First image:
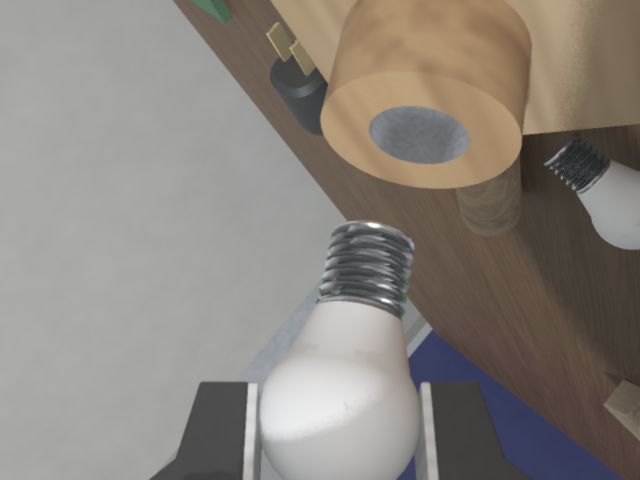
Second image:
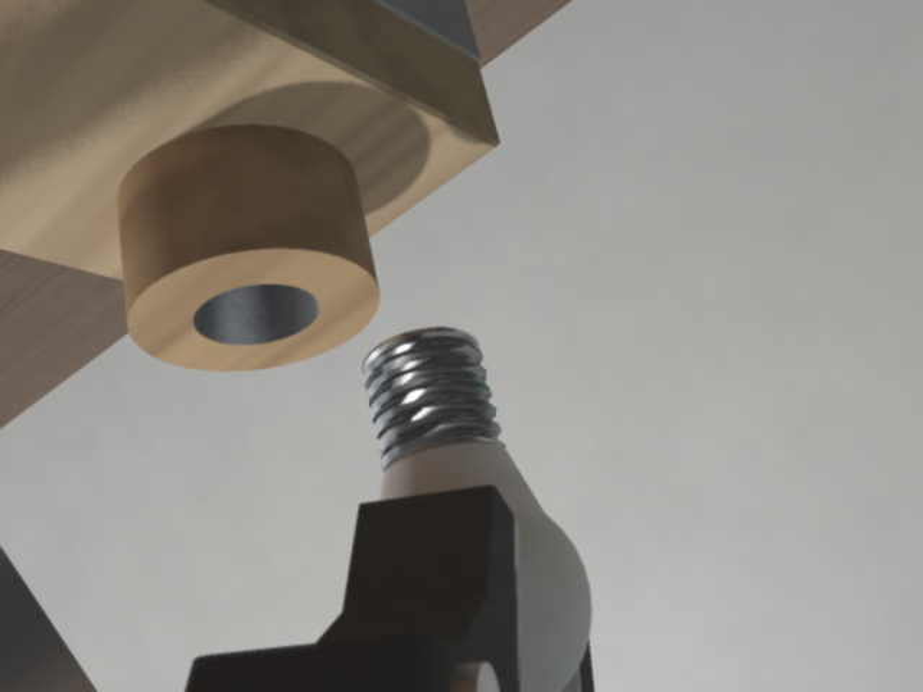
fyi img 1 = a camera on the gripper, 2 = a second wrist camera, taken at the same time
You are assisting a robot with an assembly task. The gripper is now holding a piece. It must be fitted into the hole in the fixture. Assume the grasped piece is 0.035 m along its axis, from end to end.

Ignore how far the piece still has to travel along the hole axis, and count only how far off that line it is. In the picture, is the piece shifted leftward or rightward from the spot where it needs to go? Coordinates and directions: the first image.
It's shifted leftward.
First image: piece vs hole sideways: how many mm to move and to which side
3.2 mm, right
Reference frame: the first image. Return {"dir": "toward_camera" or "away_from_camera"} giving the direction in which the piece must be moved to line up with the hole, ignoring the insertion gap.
{"dir": "toward_camera"}
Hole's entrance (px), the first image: (418, 136)
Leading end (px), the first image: (373, 238)
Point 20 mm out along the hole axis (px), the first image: (391, 283)
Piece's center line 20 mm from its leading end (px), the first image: (346, 377)
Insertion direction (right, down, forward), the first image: [0.21, -0.89, 0.41]
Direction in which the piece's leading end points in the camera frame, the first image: [0.21, -0.89, 0.41]
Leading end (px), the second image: (420, 353)
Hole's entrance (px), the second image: (257, 316)
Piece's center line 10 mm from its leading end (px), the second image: (441, 448)
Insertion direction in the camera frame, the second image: [-0.21, -0.88, 0.42]
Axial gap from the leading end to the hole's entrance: 7.9 mm
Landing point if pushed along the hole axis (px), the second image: (405, 283)
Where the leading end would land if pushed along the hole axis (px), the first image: (383, 189)
